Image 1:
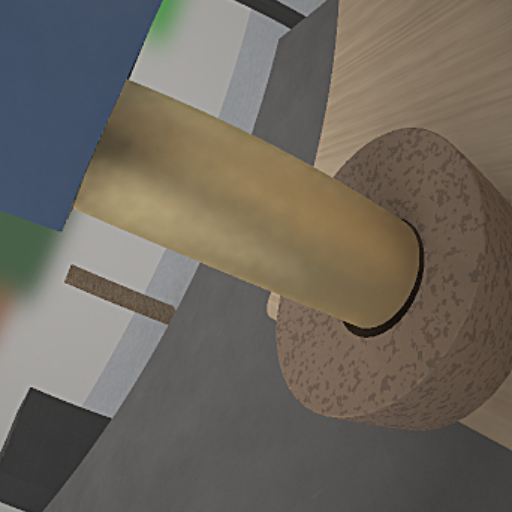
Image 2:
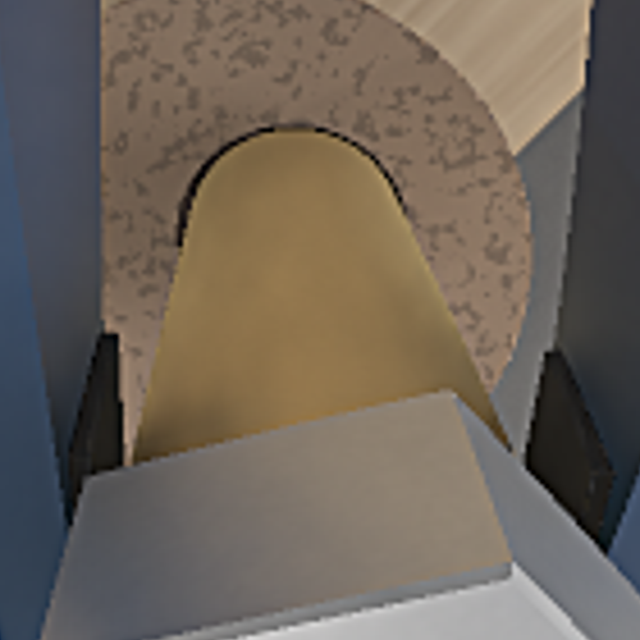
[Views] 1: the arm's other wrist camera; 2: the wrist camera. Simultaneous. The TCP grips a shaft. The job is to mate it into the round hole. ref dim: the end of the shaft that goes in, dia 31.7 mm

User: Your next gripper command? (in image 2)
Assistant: Shift the shaft 1 mm down in the image. Then push it straight in.
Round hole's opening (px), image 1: (378, 276)
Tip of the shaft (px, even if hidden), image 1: (381, 274)
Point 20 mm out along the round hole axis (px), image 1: (334, 254)
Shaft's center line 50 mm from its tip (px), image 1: (250, 209)
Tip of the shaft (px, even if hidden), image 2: (294, 227)
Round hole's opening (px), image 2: (292, 236)
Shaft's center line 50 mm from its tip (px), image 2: (305, 337)
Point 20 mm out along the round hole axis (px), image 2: (295, 272)
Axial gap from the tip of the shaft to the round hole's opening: 0 mm
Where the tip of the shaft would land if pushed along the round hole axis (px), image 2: (294, 227)
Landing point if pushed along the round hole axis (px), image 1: (381, 274)
